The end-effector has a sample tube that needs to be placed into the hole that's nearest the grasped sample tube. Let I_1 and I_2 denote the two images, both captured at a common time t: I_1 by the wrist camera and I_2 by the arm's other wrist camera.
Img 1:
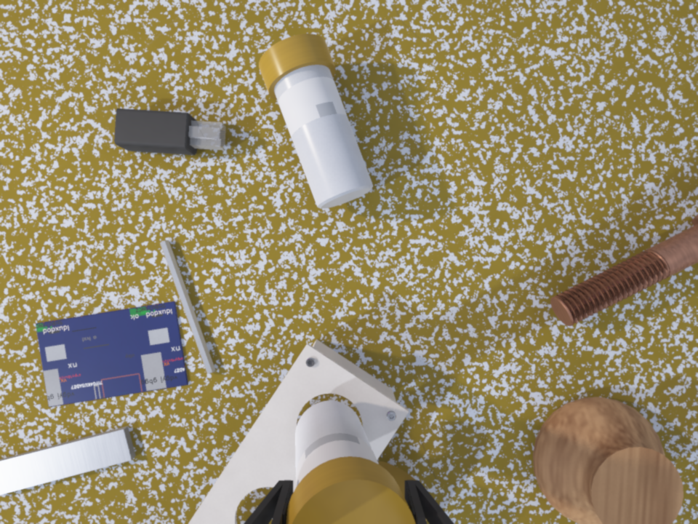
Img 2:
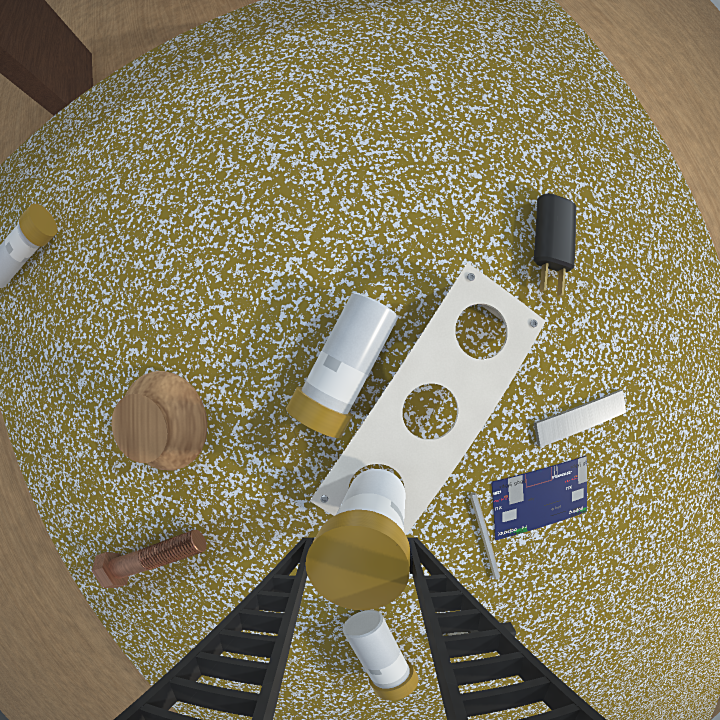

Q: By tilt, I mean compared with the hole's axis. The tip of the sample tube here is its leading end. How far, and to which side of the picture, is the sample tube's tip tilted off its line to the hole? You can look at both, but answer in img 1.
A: 8° to the left
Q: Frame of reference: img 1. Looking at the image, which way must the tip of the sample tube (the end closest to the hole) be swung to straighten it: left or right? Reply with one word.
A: right
